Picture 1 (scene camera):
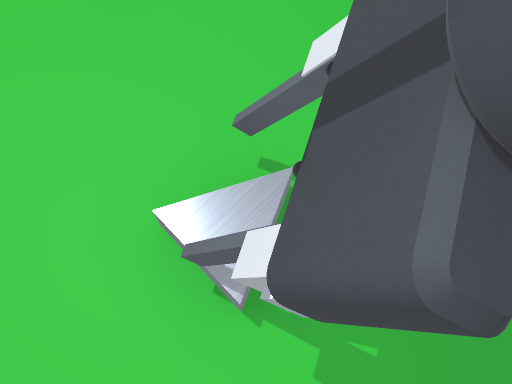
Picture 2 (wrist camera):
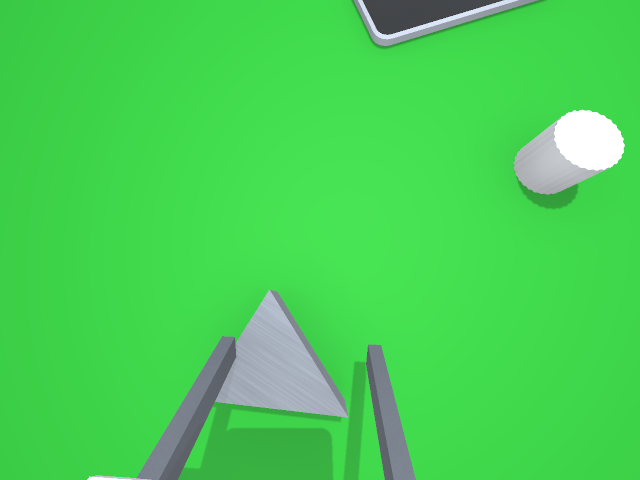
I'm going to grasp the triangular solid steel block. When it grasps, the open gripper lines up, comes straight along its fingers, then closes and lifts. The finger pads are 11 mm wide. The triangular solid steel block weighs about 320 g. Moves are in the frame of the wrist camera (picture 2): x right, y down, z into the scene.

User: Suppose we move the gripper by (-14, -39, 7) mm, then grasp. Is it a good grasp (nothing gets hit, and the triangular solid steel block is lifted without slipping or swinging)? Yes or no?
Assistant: No

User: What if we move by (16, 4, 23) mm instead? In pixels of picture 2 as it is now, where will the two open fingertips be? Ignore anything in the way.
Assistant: (279, 338) and (390, 344)

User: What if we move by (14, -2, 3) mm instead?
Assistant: (268, 340) and (396, 347)

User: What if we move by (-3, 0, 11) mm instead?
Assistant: (235, 338) and (356, 344)

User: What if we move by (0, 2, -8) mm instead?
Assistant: (229, 358) and (370, 366)
